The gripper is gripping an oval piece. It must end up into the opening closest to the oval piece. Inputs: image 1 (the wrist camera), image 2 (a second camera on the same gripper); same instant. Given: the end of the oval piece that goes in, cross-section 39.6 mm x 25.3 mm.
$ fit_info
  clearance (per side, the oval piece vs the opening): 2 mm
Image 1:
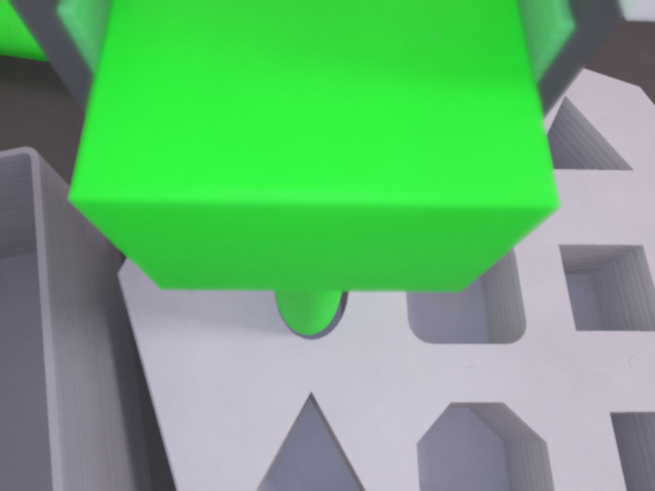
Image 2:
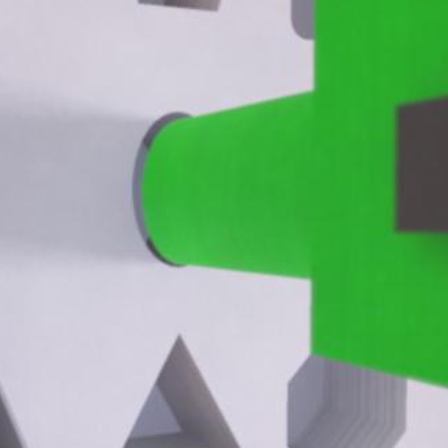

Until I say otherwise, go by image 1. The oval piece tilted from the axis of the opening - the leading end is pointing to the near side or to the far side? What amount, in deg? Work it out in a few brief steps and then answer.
If it were straight, the oval piece would be seen about 17° from end-on
It's seen about 16° from end-on
Its rear end leans 17 - 16 = 1° to the near side, so its leading end points to the far side
Final answer: far side, 1 degree
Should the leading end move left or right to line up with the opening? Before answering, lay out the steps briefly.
Leading end at (308, 283), opening at (311, 283)
Gap along the axis ≈ 3.5 mm
Pushed straight in, it lands at (308, 286)
Its miss has a component of 3.6 px left
Scale that way ≈ 2.56 px/mm
Offset = 3.6 / 2.56 = 1.4 mm
Final answer: right
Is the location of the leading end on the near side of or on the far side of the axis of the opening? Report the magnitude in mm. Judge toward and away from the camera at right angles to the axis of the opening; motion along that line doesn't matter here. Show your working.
Image 1: leading end at (308, 283), opening at (311, 283)
Image 2: leading end at (180, 192), opening at (179, 189)
Let g be the gap along the axis, d the offset away from image 1's camera, and s the offset to the right in image 1
s ≈ -1.4 mm
In image 1 it looks 0.1 mm out along the axis: 0.29 g + 0.96 d + 0.01 s = 0.1
In image 2 it looks 0.4 mm out along the axis: 0.49 g + 0.1 d + 0.87 s = 0.4
Solving: g = 3.5 mm, d = -0.9 mm
Final answer: near side, 0.9 mm
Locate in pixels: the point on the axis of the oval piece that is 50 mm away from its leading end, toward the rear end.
(310, 234)
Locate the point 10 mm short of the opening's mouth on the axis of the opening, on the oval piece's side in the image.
(312, 276)
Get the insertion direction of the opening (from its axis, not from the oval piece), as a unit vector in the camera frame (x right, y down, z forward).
[-0.04, 0.37, 0.93]
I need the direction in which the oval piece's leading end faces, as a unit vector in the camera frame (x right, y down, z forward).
[-0.04, 0.36, 0.93]
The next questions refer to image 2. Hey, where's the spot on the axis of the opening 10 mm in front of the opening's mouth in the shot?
(197, 188)
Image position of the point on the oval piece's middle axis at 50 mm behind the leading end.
(295, 187)
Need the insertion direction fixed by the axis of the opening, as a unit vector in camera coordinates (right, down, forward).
[-0.37, -0.04, 0.93]
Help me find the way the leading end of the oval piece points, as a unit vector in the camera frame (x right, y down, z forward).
[-0.37, -0.05, 0.93]
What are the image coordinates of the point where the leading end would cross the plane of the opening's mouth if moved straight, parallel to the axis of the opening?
(174, 193)
